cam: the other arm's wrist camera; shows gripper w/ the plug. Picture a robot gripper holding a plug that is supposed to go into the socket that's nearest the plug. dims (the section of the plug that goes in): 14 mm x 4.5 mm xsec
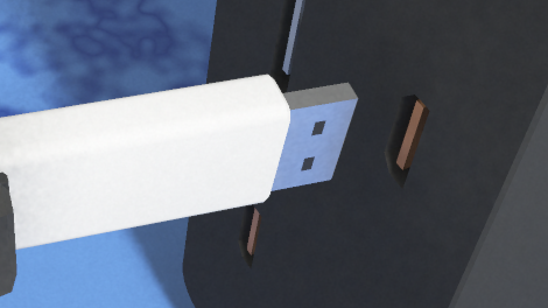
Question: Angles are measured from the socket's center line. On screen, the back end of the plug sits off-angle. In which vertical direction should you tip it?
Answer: Down
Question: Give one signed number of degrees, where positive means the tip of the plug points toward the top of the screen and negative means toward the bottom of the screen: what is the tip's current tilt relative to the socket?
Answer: -9.6
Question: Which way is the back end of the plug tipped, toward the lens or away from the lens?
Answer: Away from the lens
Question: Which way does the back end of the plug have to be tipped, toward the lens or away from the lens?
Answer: Toward the lens
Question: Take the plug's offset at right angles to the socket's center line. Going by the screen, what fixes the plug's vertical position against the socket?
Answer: Bring it lower
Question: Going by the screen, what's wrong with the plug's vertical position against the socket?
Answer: It's high
